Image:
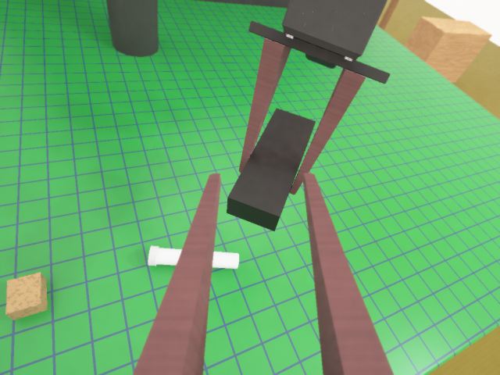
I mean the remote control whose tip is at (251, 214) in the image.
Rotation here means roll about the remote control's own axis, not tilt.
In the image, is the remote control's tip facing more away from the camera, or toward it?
toward

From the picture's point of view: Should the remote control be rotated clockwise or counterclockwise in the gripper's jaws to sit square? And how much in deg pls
clockwise, 4.0°
